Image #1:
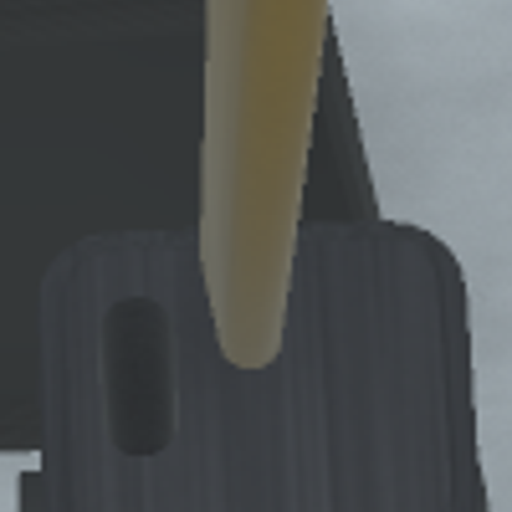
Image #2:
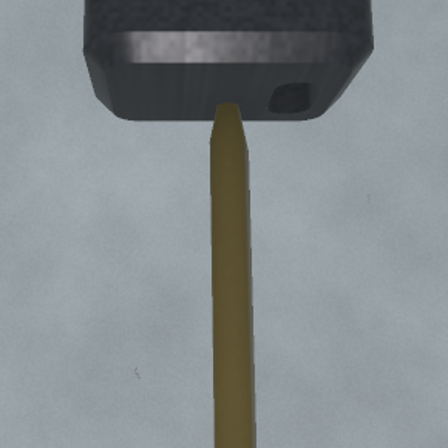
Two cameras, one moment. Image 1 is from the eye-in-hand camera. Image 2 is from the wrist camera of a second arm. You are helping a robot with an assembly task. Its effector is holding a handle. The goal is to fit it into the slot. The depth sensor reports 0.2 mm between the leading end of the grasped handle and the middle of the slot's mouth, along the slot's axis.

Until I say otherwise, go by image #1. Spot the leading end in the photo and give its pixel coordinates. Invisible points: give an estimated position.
[238, 317]
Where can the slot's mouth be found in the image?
[139, 376]
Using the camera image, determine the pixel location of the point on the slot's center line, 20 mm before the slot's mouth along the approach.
[134, 269]
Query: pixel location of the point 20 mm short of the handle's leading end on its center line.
[248, 202]
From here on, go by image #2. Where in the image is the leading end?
[229, 110]
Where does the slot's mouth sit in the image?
[293, 99]
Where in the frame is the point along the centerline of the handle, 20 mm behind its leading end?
[233, 302]
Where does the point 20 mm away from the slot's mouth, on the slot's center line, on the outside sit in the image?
[300, 298]
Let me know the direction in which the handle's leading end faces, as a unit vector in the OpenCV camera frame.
[-0.01, -0.98, 0.21]
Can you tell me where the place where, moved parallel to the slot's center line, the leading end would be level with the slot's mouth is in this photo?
[229, 109]
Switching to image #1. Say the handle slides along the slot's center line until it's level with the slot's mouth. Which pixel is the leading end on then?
[238, 318]
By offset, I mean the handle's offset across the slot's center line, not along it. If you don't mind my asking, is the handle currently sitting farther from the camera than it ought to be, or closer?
farther
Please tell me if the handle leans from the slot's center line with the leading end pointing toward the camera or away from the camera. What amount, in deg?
0°
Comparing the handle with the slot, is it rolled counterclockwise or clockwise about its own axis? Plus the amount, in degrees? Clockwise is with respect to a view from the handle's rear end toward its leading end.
10° counterclockwise
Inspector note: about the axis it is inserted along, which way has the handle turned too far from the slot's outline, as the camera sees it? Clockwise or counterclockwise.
counterclockwise
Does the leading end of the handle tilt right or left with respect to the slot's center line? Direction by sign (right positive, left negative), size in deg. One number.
0
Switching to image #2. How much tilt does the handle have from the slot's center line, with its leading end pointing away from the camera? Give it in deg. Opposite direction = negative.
0
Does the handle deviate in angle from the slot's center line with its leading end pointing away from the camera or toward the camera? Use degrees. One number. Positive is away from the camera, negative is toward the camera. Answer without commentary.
0
